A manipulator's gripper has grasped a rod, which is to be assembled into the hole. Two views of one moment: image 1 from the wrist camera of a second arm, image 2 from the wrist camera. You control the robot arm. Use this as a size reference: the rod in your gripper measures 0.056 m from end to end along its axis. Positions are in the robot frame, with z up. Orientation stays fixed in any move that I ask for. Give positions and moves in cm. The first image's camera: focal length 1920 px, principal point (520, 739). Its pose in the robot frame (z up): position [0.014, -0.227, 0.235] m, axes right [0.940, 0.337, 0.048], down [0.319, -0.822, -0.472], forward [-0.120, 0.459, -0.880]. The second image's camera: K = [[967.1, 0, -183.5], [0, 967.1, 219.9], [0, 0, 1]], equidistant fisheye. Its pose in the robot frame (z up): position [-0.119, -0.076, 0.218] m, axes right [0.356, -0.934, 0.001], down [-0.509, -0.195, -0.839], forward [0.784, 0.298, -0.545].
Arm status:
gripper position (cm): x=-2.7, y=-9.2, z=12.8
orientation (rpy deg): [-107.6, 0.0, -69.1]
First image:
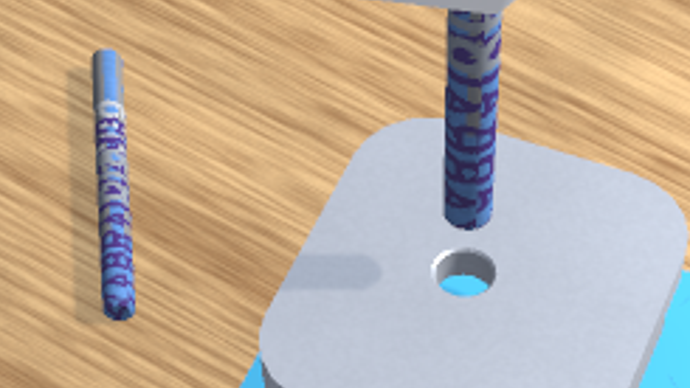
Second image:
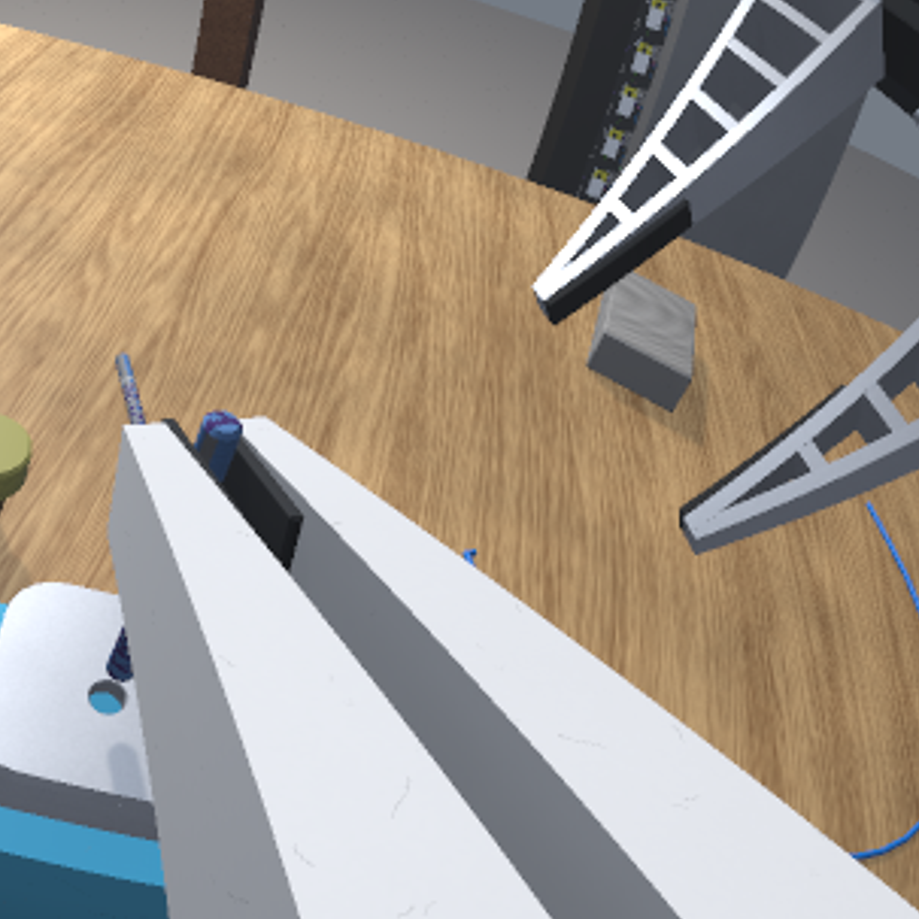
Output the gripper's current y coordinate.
-9.2
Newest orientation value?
[-107.6, 0.0, -69.1]
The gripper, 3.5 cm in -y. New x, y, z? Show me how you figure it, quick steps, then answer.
Now at x=-2.7, y=-9.2, z=12.8
Move by x=0.0, y=-3.5, z=0.0
x: -2.7 + 0.0 = -2.7
y: -9.2 - 3.5 = -12.7
z: 12.8 + 0.0 = 12.8
So: x=-2.7, y=-12.7, z=12.8
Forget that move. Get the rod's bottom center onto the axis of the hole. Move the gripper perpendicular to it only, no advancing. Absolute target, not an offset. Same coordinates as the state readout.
x=-2.7, y=-9.2, z=12.8
